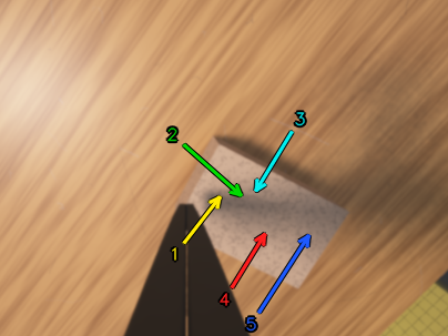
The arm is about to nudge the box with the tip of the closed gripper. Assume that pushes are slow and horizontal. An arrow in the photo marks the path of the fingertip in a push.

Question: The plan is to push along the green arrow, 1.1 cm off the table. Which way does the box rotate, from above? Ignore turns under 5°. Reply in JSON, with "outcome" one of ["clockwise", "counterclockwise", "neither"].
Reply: {"outcome": "neither"}
